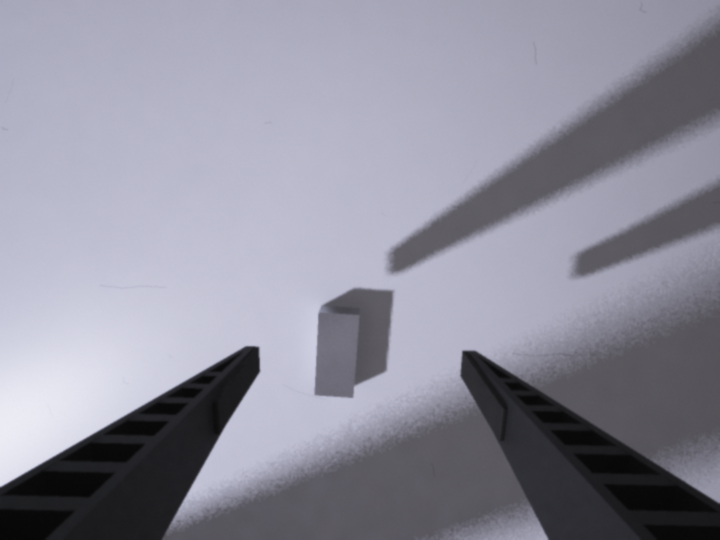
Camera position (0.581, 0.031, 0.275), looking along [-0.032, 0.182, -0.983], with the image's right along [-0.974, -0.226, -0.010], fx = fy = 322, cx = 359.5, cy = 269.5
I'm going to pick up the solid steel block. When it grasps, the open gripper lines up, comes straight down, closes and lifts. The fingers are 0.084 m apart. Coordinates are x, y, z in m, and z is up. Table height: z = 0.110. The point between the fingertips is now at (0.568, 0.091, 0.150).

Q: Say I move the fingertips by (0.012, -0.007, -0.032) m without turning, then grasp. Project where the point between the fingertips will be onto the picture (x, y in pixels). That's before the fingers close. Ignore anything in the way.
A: (341, 313)

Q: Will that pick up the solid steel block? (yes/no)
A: yes

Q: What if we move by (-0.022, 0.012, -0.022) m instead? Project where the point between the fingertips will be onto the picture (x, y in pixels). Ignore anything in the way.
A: (398, 372)

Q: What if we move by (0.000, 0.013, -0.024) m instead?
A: (354, 363)

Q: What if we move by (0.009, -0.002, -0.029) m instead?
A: (344, 327)

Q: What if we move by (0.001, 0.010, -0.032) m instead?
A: (353, 348)

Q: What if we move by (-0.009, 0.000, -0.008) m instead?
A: (379, 356)
